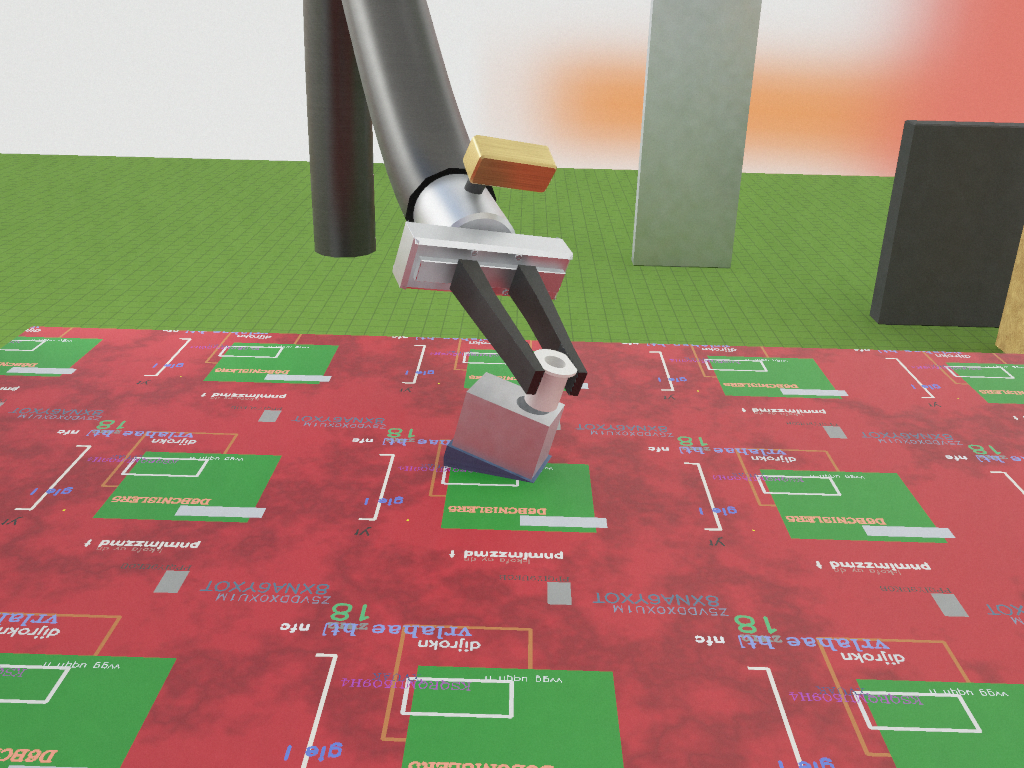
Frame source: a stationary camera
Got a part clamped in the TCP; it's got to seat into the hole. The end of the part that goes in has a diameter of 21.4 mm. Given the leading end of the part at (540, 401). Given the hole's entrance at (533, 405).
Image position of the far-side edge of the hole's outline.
(535, 397)

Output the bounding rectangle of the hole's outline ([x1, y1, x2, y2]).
[516, 395, 550, 415]

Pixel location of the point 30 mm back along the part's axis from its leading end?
(555, 361)

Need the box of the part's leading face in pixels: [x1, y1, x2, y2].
[524, 392, 557, 411]

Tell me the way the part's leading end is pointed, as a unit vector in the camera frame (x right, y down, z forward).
[-0.27, 0.83, 0.49]

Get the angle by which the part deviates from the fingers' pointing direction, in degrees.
86°

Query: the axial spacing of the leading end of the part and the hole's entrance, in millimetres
9.3 mm

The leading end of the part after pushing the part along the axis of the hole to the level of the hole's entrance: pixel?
(536, 414)

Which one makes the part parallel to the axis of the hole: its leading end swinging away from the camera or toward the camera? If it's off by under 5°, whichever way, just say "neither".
neither

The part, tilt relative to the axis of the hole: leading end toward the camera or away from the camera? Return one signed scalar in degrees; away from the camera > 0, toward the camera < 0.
2

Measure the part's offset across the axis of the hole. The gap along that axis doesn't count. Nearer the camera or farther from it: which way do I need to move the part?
Farther from it.

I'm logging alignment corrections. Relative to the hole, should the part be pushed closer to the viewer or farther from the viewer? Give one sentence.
It should be pushed farther from the viewer.
